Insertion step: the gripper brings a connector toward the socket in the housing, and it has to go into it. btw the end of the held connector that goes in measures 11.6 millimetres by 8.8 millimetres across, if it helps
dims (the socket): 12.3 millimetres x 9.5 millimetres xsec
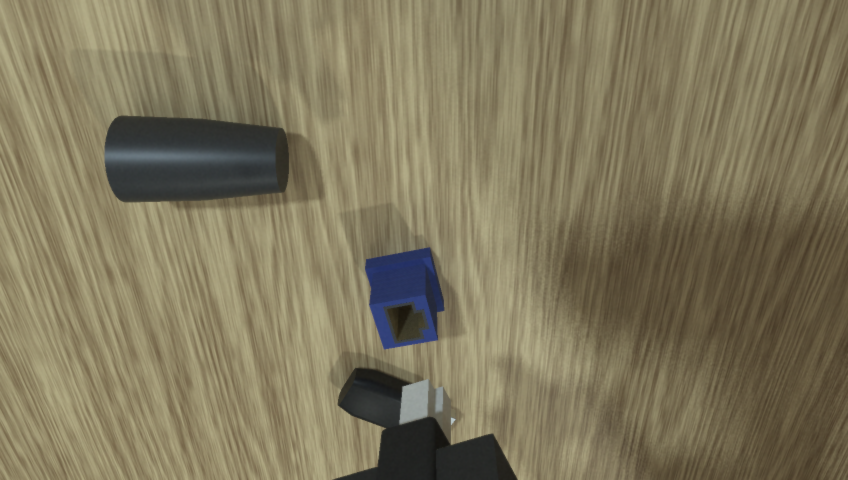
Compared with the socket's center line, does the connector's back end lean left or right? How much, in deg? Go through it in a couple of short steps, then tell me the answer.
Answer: Tip at (425, 399)
20 mm back along its center line: (422, 467)
If it were straight, that would be at (425, 468)
The difference has a component of 3.3 px left
At about 4.76 px/mm, that's 3.3 / 4.76 = 0.7 mm
Its back end leans asin(0.7 / 20) = 2° that way, so its tip points right
So: left, 2°
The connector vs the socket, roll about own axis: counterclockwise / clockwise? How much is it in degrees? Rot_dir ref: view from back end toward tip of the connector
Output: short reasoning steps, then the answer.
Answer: Across its tip, its midline runs from (408, 404) to (442, 394)
Matched to the socket, that would run from (407, 401) to (443, 396)
So it's rolled about 11° counterclockwise
So: counterclockwise, 11°
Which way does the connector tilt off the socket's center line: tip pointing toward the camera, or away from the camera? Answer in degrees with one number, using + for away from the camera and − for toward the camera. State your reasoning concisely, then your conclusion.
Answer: Tip at (425, 399)
20 mm back along its center line: (422, 467)
If it were straight, that would be at (425, 468)
The difference has a component of 1.2 px toward the camera
At about 3.17 px/mm, that's 1.2 / 3.17 = 0.4 mm
Its back end leans asin(0.4 / 20) = 1° that way, so its tip points away from the camera
So: 1
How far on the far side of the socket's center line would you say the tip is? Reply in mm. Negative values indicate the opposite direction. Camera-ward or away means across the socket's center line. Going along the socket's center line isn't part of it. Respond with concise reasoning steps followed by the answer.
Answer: Tip at (425, 399), socket at (404, 323)
Gap along the axis ≈ 37.1 mm
Pushed straight in, it lands at (425, 303)
Its miss has a component of 19.6 px toward the camera
Scale that way ≈ 2.75 px/mm
Offset = 19.6 / 2.75 = 7.1 mm
So: -7.1
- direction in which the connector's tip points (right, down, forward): [0.03, -0.51, 0.86]
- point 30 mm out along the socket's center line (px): (400, 398)
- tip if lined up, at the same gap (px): (400, 420)
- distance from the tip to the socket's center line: 9.3 mm
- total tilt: 2°
